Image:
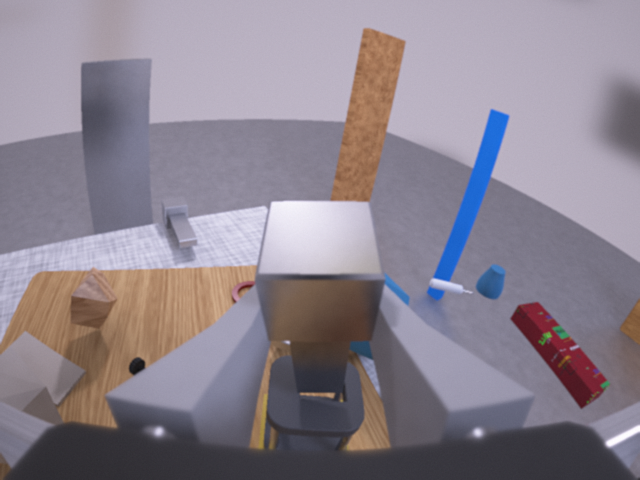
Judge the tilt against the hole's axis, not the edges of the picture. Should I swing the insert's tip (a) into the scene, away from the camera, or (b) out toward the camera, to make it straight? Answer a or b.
b
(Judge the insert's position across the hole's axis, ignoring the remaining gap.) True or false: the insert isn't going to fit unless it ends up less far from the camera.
False
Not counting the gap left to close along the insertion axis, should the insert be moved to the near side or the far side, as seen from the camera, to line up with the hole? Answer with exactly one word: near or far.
far
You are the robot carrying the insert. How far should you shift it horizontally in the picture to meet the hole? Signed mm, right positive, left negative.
+2.4 mm
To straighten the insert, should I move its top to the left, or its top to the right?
Top to the right
